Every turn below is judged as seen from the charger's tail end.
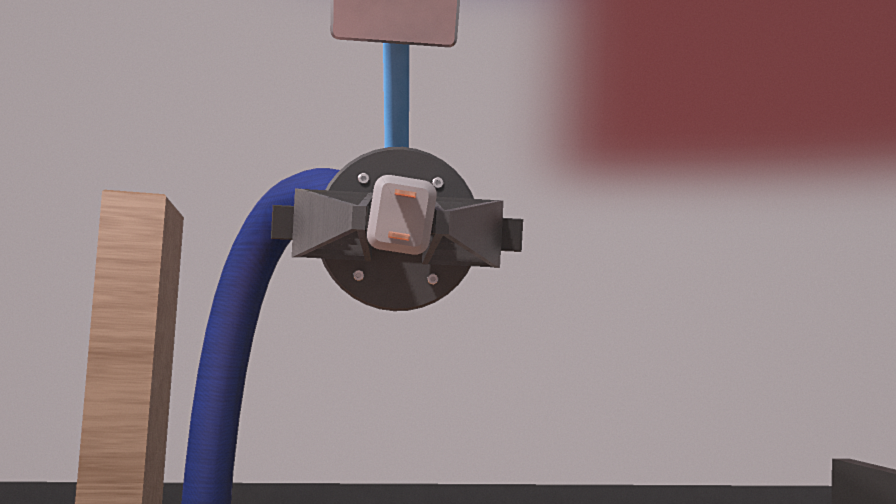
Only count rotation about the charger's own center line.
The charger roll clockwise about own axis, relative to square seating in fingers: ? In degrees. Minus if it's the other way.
-6
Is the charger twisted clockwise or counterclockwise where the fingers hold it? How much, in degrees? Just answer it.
counterclockwise, 6°
